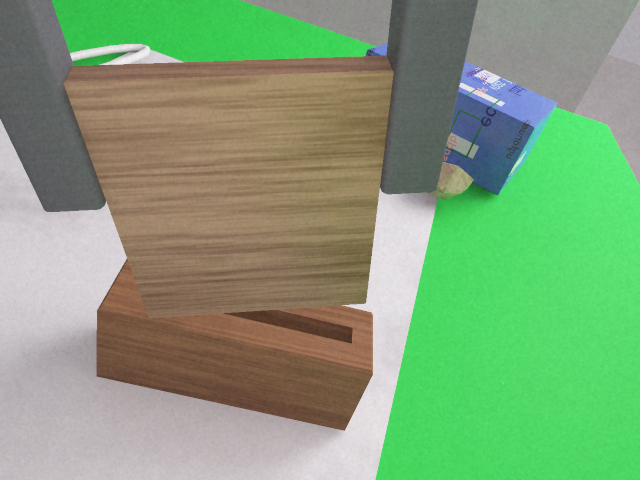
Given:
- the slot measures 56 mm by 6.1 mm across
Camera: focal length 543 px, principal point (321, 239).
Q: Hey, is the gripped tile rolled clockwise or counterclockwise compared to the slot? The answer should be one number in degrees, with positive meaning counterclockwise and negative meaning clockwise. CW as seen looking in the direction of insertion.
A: 11
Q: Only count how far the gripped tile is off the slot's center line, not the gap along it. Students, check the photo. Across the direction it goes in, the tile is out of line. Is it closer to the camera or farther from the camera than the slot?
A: Closer
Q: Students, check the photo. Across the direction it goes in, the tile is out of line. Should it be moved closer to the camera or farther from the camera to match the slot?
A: Farther
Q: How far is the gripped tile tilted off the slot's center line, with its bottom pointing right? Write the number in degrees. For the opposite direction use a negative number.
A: 13
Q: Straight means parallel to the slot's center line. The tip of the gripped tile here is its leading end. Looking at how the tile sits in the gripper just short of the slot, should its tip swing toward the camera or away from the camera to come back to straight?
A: Its tip should swing 10° toward the camera.
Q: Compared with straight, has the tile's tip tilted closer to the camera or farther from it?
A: Farther from the camera.
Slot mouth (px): (256, 312)
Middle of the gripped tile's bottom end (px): (258, 302)
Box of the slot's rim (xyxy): [152, 282, 352, 343]
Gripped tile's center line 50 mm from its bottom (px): (241, 145)
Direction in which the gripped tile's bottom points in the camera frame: [-0.01, 0.69, 0.72]
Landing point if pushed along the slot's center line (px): (252, 327)
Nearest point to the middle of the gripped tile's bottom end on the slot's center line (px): (262, 288)
